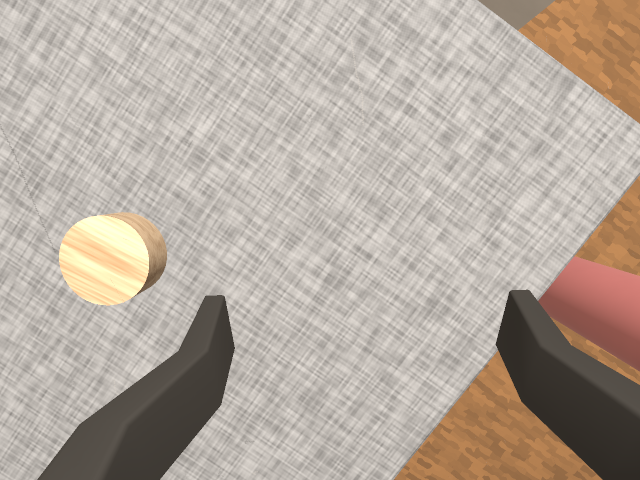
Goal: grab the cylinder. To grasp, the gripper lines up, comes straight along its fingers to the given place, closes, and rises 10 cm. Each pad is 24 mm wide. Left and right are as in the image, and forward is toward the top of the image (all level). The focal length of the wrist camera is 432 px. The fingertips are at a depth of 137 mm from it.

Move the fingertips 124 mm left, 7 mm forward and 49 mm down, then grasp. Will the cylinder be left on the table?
No

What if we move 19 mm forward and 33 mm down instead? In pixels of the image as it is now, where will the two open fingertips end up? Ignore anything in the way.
[248, 249] and [470, 244]

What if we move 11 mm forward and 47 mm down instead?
[255, 262] and [459, 258]

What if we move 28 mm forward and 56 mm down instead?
[257, 220] and [454, 216]
